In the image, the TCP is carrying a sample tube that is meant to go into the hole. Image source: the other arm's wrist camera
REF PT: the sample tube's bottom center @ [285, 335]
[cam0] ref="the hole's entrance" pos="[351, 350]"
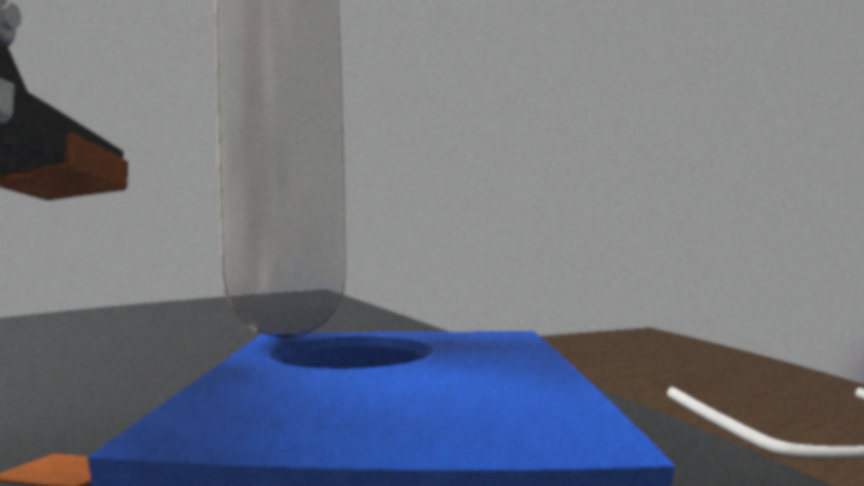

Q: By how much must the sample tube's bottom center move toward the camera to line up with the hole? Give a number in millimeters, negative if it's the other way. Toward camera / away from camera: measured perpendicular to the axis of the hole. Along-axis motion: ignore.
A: +12

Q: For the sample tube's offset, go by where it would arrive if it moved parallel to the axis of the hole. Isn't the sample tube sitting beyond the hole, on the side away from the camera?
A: Yes

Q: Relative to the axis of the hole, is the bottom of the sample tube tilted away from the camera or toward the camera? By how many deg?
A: Away, 1°

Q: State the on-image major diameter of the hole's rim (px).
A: 144 px

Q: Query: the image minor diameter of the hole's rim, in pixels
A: 29 px

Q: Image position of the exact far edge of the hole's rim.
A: [347, 338]

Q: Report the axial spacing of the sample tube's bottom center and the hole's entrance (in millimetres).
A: 2 mm

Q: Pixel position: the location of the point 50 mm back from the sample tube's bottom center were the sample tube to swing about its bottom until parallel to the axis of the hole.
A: [274, 119]

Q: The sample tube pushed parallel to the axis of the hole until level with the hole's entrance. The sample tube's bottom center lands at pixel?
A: [286, 342]

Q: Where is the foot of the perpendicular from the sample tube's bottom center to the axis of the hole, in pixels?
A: [351, 342]

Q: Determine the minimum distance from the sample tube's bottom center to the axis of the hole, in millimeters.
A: 19 mm
